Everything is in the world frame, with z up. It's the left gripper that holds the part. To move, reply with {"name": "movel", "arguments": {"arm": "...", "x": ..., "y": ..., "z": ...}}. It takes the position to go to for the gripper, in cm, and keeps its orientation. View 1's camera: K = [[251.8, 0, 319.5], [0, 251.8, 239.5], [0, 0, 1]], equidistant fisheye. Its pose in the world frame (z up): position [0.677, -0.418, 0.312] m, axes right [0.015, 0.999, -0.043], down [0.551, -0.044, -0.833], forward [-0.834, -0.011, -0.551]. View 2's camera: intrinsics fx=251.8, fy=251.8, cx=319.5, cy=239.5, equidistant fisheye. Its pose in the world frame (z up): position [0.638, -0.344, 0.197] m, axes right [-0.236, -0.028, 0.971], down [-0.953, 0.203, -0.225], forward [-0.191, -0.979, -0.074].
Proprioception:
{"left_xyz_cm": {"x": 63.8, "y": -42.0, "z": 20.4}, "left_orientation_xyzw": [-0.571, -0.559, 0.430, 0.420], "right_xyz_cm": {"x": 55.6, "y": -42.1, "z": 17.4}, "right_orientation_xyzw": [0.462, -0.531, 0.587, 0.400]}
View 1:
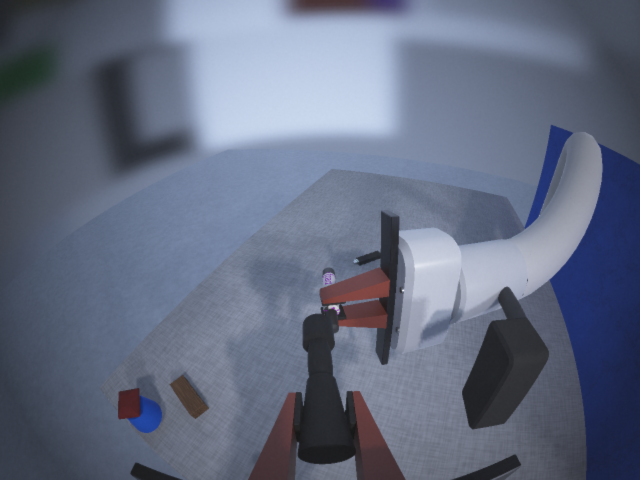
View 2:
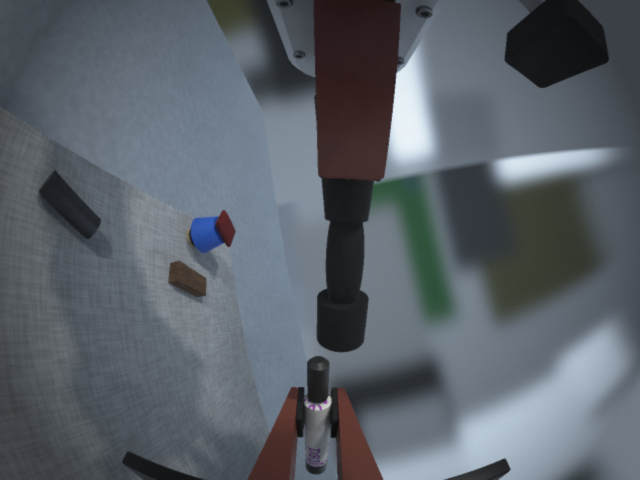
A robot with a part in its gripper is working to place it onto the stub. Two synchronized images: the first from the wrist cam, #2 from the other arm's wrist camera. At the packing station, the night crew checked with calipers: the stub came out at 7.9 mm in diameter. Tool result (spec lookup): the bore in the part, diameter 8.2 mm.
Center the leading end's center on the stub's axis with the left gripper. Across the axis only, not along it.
{"name": "movel", "arguments": {"arm": "left", "x": 64.0, "y": -41.1, "z": 19.6}}
